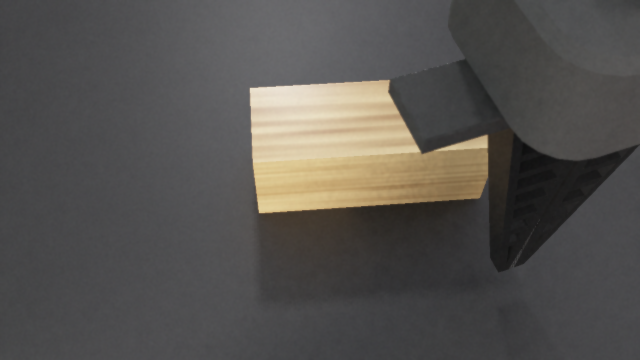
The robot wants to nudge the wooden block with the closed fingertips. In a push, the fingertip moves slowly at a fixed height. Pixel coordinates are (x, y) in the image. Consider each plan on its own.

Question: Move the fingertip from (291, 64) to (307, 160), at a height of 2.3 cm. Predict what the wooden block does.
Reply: It slides, and turns counterclockwise by about 30° (seen from above).

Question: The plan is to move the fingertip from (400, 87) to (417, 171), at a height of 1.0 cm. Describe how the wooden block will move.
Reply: It slides, and turns clockwise by about 35° (seen from above).

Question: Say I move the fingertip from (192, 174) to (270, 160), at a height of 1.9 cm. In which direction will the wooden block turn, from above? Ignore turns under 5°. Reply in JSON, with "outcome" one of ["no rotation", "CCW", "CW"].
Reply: {"outcome": "no rotation"}

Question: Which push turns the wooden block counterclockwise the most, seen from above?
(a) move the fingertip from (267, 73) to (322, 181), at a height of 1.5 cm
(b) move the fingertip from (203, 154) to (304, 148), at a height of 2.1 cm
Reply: (a)

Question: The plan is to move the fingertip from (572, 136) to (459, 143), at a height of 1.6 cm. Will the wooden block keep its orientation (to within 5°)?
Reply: Yes.

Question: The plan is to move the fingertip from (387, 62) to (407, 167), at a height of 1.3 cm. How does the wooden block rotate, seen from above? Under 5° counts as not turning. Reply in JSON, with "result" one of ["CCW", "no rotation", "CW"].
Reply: {"result": "CW"}

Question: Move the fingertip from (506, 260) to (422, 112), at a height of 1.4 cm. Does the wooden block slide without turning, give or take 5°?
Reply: No.

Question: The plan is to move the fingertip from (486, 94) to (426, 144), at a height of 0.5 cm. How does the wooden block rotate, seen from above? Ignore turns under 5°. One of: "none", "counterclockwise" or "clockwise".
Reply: clockwise

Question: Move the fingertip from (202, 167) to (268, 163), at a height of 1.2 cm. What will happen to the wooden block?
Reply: It slides along with almost no turn.

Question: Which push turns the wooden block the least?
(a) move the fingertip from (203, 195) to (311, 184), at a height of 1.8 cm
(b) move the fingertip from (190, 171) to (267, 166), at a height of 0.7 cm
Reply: (b)
